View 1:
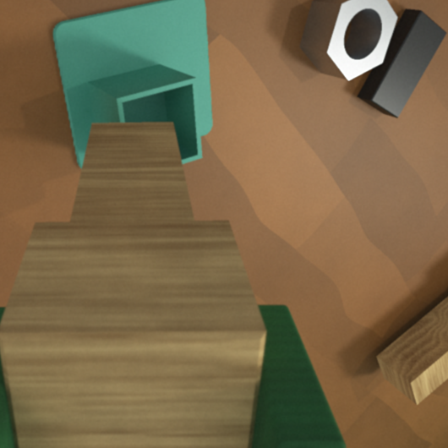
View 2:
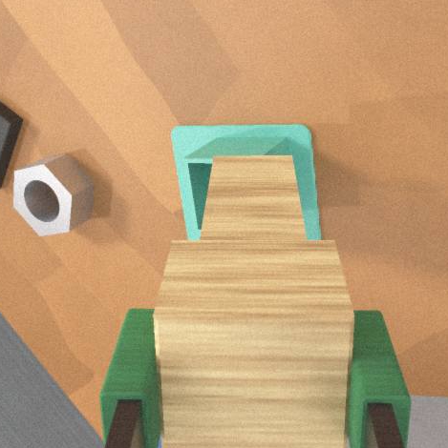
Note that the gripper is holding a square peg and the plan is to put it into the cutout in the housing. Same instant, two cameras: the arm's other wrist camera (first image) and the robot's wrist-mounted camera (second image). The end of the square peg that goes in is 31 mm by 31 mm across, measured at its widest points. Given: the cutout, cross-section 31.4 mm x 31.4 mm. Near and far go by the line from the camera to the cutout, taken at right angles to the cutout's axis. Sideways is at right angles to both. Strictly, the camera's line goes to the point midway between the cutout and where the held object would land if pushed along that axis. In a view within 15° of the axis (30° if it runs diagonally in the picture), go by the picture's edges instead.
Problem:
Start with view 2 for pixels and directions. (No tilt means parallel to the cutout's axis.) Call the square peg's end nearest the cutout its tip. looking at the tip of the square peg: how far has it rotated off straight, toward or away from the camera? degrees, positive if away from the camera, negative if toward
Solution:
+19°
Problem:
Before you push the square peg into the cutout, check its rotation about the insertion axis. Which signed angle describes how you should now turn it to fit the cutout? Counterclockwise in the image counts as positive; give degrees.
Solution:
+7°
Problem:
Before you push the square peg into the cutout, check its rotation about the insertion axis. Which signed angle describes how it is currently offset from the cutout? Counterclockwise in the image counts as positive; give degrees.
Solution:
-7°
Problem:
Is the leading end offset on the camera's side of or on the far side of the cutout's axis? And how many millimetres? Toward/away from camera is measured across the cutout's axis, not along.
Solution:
Camera's side, 17.5 mm
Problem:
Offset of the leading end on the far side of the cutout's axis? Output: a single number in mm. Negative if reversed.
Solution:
-17.5
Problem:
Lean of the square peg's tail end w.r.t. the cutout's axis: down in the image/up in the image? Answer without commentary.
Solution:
Down
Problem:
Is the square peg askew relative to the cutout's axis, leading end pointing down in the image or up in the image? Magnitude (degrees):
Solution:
Up, 16 degrees
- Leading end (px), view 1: [132, 160]
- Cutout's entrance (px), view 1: [162, 130]
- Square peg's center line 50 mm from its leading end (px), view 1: [132, 219]
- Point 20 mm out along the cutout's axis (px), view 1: [186, 144]
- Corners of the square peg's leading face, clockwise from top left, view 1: [91, 122], [173, 121], [171, 195], [95, 196]
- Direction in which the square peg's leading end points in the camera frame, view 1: [0.01, -0.45, 0.89]
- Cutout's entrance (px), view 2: [224, 198]
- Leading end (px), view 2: [252, 192]
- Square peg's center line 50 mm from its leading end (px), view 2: [253, 245]
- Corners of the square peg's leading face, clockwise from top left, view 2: [213, 155], [292, 155], [290, 227], [215, 226]
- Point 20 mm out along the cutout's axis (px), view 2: [202, 215]
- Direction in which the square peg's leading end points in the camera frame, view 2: [0.05, -0.36, 0.93]
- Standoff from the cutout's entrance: 6.8 mm
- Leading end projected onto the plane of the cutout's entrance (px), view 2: [259, 186]
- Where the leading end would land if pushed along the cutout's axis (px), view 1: [125, 155]
